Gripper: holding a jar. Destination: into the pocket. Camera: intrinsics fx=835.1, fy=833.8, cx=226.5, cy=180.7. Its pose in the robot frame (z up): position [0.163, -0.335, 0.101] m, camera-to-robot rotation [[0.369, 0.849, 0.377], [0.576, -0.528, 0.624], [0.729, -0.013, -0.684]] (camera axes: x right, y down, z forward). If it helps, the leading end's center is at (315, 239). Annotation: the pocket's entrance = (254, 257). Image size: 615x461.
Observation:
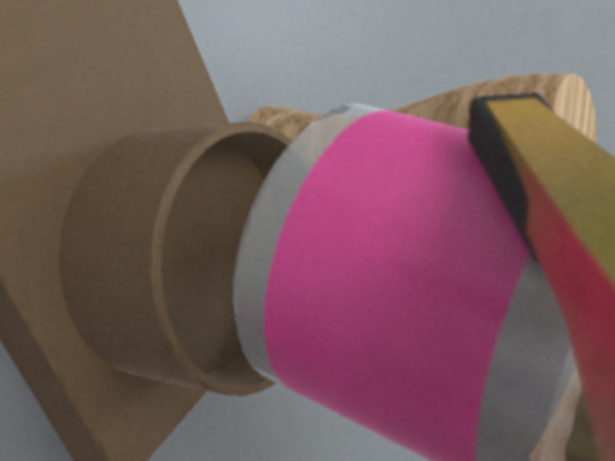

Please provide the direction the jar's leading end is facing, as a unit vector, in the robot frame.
[-0.29, 0.06, -0.95]
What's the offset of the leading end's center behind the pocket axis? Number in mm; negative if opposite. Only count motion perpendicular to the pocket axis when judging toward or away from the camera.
-9.5
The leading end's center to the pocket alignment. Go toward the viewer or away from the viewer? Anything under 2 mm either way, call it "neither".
away
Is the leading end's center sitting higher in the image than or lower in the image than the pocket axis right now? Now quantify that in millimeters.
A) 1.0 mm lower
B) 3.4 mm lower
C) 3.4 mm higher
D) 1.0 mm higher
C
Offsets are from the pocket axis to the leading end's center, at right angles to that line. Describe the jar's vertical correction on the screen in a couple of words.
Move it down
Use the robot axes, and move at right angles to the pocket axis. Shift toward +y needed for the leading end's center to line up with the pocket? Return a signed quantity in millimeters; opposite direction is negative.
5.5
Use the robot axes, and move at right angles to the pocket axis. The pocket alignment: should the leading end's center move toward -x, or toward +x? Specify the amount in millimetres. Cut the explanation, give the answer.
+x, 8.4 mm
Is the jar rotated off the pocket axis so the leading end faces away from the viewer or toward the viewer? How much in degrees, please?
toward, 7°
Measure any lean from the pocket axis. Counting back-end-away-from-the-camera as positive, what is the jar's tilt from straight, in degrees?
7 degrees
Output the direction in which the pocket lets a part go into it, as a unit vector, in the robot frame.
[0.00, 0.00, -1.00]
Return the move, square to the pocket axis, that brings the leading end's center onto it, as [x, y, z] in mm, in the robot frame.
[8.4, 5.5, 0.0]
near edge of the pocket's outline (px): (161, 253)
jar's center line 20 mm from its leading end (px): (438, 285)
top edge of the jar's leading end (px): (352, 115)
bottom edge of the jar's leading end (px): (279, 360)
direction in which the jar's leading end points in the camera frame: [-0.77, -0.27, 0.58]
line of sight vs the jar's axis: 61°
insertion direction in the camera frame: [-0.73, 0.01, 0.68]
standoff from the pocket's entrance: 20.1 mm
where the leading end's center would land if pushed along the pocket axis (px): (218, 235)
